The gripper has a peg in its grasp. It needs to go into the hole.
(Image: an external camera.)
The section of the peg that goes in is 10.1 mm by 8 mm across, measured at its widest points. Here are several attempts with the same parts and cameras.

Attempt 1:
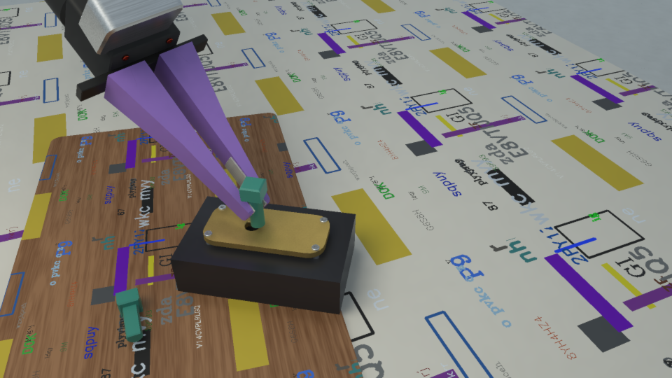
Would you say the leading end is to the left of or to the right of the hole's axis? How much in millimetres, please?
4 mm right

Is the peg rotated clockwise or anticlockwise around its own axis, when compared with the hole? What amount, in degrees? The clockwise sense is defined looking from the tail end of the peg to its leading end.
1° clockwise

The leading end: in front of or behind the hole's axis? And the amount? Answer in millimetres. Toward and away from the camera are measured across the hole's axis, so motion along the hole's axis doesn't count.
2 mm in front

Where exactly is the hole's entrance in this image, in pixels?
(252, 225)

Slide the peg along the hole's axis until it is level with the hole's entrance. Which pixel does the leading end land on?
(258, 226)

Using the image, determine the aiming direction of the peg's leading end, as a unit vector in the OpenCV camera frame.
[0.01, 0.77, 0.64]

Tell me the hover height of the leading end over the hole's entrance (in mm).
2

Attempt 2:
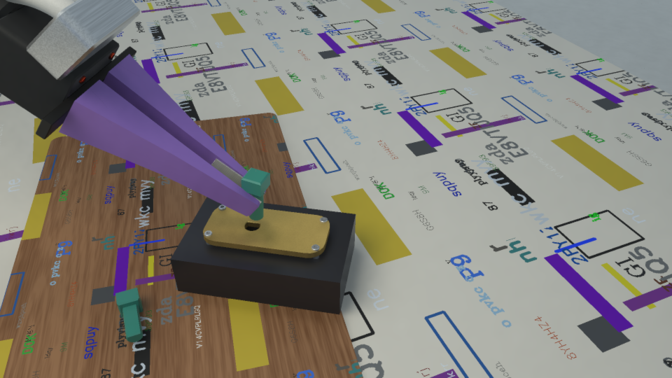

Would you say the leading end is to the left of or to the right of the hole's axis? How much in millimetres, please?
4 mm right

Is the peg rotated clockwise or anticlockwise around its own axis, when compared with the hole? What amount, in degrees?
10° clockwise

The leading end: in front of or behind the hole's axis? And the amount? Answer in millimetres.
2 mm behind

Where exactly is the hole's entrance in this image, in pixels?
(252, 225)

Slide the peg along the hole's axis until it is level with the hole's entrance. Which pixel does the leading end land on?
(257, 223)

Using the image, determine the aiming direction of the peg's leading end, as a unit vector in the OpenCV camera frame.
[-0.08, 0.76, 0.64]

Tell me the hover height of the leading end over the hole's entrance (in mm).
6

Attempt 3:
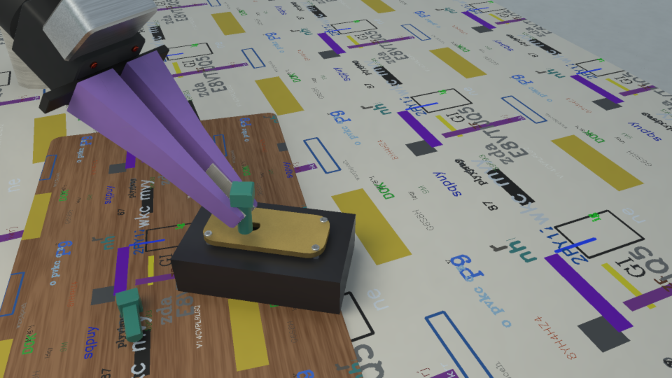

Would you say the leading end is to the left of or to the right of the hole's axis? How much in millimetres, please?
5 mm left

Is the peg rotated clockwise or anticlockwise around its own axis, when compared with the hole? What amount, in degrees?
11° anticlockwise

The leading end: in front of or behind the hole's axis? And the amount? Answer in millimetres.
12 mm in front

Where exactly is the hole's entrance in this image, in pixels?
(252, 225)

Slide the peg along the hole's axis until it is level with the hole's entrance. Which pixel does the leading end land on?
(246, 237)

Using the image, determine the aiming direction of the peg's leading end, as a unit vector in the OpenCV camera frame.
[-0.04, 0.79, 0.61]

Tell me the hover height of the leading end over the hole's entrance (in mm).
7

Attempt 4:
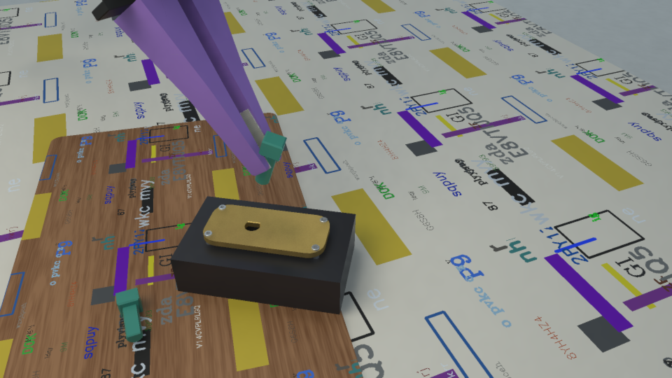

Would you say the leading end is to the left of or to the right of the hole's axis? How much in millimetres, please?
10 mm right

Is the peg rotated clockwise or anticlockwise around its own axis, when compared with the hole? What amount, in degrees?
3° anticlockwise

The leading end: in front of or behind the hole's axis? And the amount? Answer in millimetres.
12 mm behind

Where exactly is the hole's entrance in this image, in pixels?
(252, 225)

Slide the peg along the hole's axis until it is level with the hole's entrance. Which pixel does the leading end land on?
(264, 212)

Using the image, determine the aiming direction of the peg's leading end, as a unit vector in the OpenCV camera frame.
[-0.31, 0.72, 0.61]

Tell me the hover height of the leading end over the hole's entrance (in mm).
29

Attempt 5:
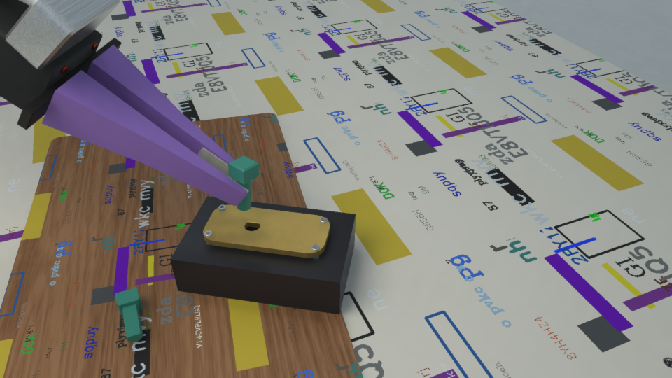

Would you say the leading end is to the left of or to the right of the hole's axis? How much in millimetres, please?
4 mm left

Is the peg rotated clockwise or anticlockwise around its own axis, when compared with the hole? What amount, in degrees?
27° clockwise

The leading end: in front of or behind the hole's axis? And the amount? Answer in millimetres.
4 mm behind

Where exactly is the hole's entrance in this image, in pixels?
(252, 225)

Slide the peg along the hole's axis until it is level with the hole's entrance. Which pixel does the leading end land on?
(245, 222)

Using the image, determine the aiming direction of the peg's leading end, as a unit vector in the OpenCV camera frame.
[-0.09, 0.81, 0.57]

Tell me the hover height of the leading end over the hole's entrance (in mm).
14

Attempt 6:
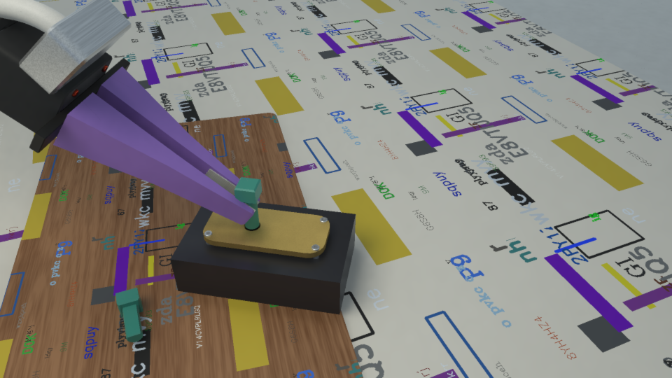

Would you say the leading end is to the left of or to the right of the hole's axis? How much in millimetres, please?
0 mm

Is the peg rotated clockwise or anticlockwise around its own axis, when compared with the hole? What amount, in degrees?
0°

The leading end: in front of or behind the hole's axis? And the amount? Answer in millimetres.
0 mm

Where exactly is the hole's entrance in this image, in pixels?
(252, 225)

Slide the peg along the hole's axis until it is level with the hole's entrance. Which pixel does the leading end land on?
(252, 225)

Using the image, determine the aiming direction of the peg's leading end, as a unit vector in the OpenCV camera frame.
[-0.01, 0.79, 0.61]

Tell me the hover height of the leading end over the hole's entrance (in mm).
0

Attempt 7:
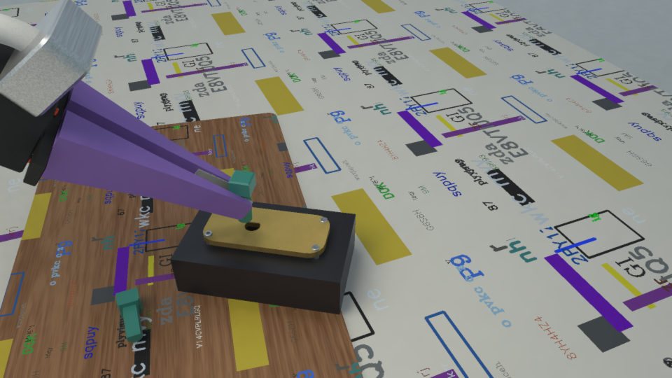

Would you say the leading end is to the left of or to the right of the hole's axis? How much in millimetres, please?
4 mm left

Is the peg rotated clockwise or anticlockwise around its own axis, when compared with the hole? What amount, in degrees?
1° anticlockwise

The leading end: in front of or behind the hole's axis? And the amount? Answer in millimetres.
1 mm in front

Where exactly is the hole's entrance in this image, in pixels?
(252, 225)

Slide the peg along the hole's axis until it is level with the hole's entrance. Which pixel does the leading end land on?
(246, 227)

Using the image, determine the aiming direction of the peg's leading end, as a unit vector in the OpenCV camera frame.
[-0.04, 0.78, 0.62]

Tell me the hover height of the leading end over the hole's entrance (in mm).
8
